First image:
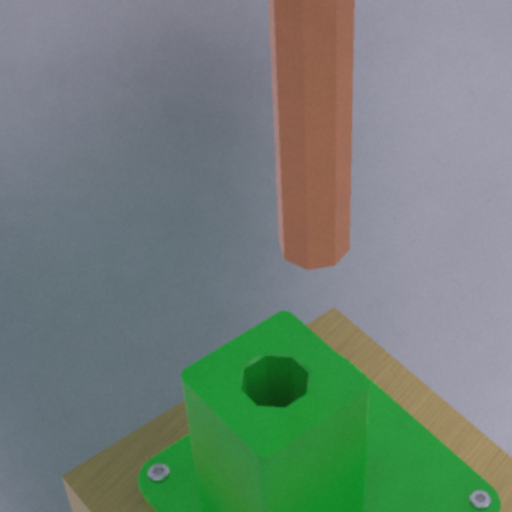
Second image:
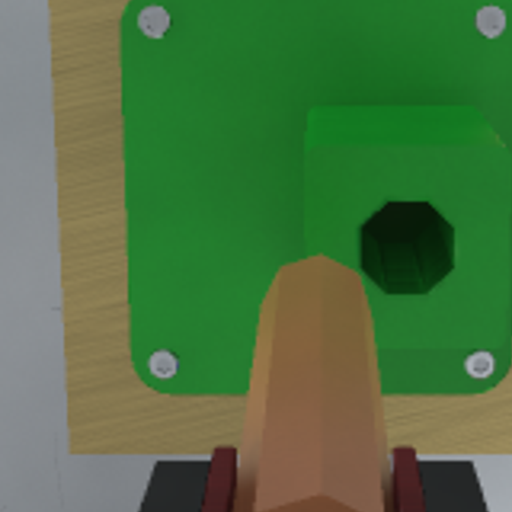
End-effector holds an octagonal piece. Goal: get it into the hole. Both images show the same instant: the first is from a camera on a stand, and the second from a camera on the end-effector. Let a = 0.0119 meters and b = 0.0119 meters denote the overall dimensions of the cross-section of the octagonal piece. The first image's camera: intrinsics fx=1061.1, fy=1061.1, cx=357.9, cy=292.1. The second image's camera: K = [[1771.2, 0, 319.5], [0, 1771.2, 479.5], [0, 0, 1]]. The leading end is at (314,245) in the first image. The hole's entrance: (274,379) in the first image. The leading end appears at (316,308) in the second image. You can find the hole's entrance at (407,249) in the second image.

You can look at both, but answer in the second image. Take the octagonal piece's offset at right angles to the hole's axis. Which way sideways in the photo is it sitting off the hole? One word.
left
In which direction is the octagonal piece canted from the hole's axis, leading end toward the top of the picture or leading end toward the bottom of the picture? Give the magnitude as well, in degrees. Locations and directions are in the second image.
0°
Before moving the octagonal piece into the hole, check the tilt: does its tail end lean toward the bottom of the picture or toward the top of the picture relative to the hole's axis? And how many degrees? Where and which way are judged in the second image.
0°
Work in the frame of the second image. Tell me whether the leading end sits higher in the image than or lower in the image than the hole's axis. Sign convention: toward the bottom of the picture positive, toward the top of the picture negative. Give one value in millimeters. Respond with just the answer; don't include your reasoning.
+2.1
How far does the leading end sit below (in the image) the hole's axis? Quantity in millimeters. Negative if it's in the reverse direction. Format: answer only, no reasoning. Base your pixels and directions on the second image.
+2.1
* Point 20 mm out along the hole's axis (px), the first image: (270,307)
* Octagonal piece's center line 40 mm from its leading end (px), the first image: (311,54)
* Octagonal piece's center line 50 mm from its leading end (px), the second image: (315,428)
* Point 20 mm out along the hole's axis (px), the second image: (415,279)
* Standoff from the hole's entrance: 26.5 mm
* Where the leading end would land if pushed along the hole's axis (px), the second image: (316,264)
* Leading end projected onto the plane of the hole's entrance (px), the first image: (315,343)
